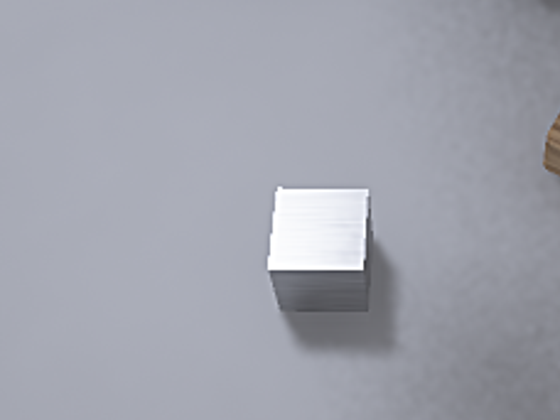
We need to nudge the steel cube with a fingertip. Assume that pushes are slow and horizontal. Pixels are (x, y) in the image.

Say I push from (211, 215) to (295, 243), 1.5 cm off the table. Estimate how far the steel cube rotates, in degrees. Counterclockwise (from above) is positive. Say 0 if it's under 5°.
0
